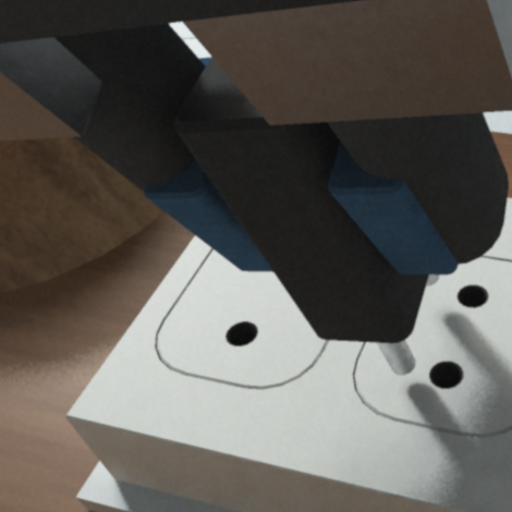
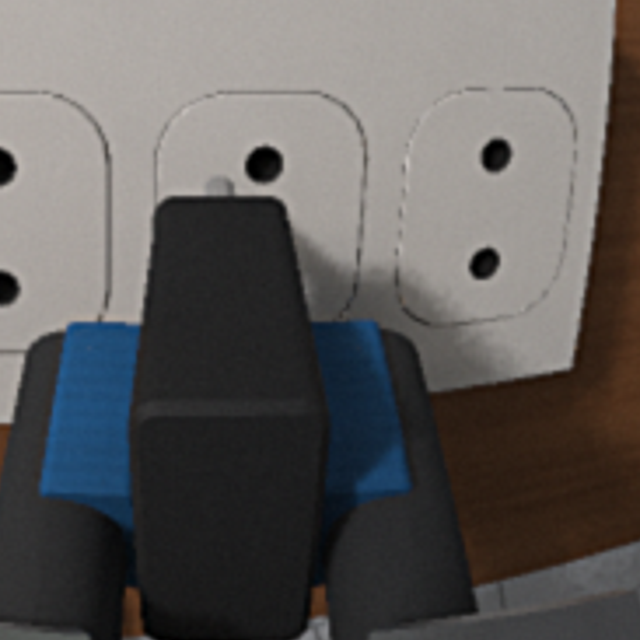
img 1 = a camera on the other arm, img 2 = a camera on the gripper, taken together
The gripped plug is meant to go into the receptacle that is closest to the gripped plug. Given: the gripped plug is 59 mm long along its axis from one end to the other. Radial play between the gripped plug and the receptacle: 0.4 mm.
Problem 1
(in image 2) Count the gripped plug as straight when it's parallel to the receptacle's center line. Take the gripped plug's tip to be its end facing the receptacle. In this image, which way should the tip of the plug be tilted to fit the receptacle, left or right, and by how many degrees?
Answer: Left, 10 degrees
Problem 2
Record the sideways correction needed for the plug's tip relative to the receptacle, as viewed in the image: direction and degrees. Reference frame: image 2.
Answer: Left, 10°
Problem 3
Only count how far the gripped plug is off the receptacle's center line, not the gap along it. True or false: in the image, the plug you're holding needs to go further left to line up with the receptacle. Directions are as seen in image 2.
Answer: False
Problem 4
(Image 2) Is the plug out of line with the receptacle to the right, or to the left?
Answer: left
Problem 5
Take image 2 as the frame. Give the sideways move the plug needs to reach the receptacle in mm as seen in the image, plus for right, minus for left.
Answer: +7 mm
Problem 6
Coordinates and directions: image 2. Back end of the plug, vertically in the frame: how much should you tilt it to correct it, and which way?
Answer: 7°, up
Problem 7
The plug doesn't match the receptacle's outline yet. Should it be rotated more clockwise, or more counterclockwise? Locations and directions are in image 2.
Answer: It should be rotated more clockwise.
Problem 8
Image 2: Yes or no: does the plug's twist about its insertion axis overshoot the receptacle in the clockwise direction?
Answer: No
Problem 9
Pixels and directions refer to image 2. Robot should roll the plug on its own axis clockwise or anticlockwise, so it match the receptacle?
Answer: clockwise
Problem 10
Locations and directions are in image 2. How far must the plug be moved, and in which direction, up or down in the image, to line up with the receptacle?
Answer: 2 mm up
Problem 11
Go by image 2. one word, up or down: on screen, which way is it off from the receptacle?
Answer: down
